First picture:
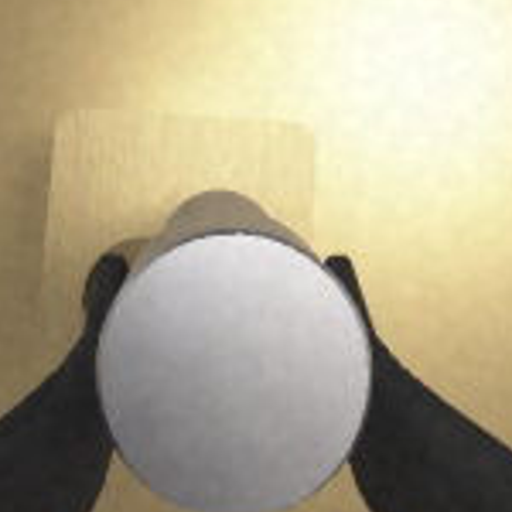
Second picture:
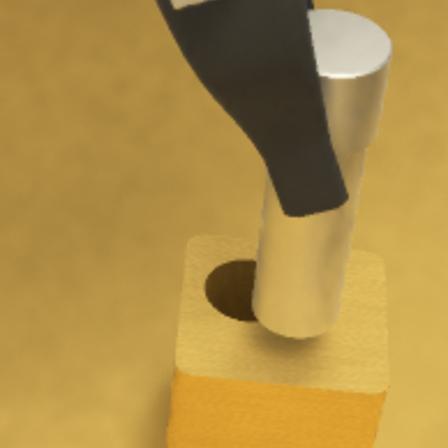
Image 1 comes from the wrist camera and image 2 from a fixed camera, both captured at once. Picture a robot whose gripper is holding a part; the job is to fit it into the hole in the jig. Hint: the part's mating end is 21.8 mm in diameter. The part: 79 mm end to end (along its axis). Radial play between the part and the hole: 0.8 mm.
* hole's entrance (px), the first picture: (143,300)
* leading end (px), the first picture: (219,250)
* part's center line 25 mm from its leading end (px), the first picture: (222,273)
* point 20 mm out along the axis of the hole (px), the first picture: (135,320)
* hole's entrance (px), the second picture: (249,290)
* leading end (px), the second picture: (295,306)
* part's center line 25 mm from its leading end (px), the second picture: (306,231)
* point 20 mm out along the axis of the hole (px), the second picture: (257,233)
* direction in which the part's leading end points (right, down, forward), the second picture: [-0.05, 0.73, 0.68]
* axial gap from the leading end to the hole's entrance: 9.0 mm
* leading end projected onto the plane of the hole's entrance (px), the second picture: (291,332)
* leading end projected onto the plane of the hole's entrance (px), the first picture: (218,244)

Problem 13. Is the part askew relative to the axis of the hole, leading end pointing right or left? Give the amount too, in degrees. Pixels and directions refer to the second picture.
right, 1°

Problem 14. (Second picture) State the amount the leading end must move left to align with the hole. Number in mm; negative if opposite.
12.2

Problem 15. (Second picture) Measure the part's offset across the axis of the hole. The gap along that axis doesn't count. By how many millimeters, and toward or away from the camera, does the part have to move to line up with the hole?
12.7 mm away from the camera.

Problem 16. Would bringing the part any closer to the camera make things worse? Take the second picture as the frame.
Yes

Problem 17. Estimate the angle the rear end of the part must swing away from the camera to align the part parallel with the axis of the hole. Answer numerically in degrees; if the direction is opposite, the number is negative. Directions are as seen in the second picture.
0

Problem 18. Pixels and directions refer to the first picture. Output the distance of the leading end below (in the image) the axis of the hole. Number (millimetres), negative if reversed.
-10.2

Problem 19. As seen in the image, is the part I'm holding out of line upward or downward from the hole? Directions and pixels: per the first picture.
upward
